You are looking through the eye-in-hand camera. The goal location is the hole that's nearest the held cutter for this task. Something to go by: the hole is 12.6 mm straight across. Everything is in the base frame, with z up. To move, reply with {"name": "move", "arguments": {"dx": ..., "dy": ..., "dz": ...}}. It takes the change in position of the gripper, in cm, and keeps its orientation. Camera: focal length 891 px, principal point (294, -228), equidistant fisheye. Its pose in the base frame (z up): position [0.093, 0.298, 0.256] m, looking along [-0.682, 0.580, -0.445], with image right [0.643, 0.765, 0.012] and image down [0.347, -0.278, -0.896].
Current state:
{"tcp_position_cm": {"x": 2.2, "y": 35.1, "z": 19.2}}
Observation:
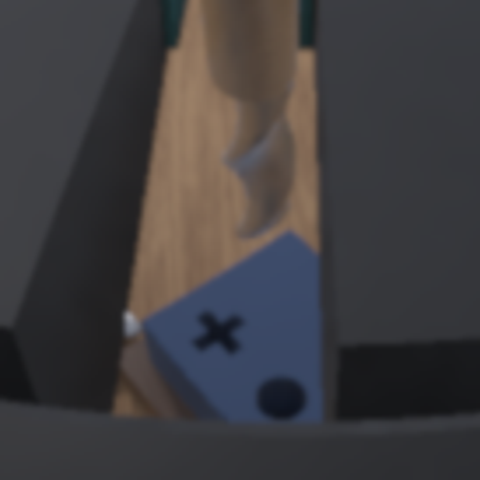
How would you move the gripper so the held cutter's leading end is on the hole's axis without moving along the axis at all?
{"name": "move", "arguments": {"dx": 0.6, "dy": -0.1, "dz": 0.0}}
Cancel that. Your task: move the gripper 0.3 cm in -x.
{"name": "move", "arguments": {"dx": -0.3, "dy": 0.0, "dz": 0.0}}
